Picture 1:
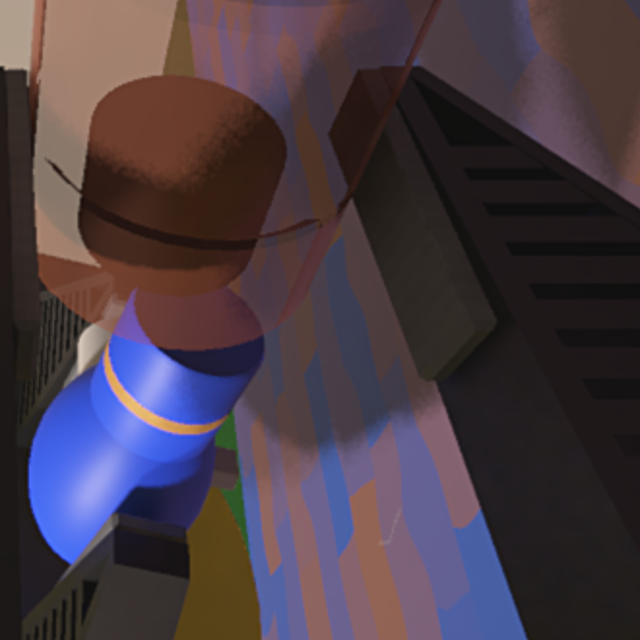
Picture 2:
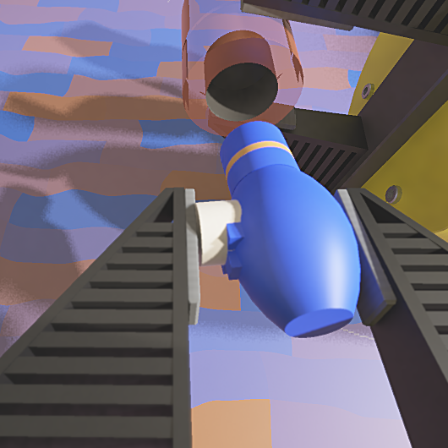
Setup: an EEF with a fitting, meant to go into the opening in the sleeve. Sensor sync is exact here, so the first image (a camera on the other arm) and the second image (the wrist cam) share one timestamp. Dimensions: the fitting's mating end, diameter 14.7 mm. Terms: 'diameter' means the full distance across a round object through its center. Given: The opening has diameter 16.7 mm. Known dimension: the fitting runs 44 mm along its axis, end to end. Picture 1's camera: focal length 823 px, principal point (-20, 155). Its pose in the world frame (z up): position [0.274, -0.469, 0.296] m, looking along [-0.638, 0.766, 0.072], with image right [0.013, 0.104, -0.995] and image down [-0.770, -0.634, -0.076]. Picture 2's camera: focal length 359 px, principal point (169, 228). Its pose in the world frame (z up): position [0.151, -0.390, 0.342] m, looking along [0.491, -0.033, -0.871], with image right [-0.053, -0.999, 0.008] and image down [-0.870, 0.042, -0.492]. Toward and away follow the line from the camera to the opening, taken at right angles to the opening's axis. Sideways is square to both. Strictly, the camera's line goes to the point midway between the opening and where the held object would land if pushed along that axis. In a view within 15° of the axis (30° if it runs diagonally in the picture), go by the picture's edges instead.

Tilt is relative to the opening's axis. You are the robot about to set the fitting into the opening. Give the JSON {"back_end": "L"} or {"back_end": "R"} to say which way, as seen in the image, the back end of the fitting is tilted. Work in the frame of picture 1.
{"back_end": "L"}

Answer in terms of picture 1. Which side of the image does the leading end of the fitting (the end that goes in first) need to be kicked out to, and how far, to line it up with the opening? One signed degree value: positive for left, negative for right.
8.2°

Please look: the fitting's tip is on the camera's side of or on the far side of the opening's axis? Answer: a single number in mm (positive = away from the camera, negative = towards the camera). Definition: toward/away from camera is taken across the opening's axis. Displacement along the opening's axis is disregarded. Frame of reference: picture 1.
0

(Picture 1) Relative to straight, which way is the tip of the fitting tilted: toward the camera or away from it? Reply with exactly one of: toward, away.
away

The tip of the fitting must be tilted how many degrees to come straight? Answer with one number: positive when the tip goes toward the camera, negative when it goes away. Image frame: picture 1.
+8.4°

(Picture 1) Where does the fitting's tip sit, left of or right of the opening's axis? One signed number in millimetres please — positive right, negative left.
6

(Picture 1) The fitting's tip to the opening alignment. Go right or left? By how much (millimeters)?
left, 6 mm
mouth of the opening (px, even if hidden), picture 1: (164, 226)
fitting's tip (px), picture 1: (199, 320)
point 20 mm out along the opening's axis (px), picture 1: (135, 344)
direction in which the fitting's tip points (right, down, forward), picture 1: [0.20, -0.77, -0.61]
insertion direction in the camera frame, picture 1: [0.01, -0.73, -0.68]
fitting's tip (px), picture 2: (250, 147)
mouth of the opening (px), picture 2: (241, 94)
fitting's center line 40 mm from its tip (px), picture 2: (309, 301)
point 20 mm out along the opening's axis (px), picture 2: (250, 160)
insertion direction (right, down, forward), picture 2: [0.01, -0.87, 0.50]
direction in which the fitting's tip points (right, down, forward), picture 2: [-0.09, -0.76, 0.64]
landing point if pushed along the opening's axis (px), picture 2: (245, 112)
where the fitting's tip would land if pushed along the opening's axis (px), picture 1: (223, 246)
